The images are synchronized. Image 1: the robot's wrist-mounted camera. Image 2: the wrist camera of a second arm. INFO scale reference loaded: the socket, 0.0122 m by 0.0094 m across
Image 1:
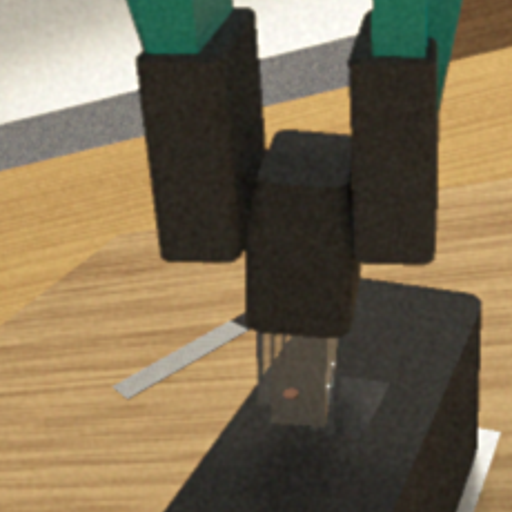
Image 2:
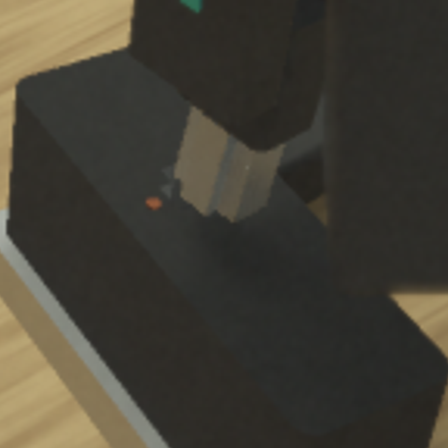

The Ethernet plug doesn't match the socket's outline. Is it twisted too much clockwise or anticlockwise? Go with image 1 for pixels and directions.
anticlockwise

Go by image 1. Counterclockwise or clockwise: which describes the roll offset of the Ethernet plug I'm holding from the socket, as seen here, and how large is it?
Counterclockwise, 14°.

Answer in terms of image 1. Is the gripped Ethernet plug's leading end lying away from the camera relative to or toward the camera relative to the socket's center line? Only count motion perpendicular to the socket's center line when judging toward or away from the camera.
toward

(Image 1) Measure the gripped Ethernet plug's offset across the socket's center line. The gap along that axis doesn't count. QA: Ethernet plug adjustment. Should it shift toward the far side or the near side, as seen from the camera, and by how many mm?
Far side, 5.7 mm

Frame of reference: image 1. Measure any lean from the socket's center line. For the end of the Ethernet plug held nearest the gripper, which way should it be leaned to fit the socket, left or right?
left

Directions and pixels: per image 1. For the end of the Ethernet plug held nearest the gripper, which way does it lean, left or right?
right

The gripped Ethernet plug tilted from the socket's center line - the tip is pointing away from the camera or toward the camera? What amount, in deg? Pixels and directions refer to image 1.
4° away
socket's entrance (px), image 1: (350, 405)
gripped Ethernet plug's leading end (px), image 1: (304, 394)
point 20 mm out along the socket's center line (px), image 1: (345, 276)
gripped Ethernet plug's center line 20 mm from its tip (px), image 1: (307, 261)
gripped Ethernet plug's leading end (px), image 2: (218, 191)
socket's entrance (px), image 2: (204, 187)
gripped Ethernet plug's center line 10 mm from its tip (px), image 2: (234, 136)
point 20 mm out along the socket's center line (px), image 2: (221, 78)
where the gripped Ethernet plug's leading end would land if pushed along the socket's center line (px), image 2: (213, 226)
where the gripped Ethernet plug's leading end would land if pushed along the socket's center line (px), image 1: (306, 436)
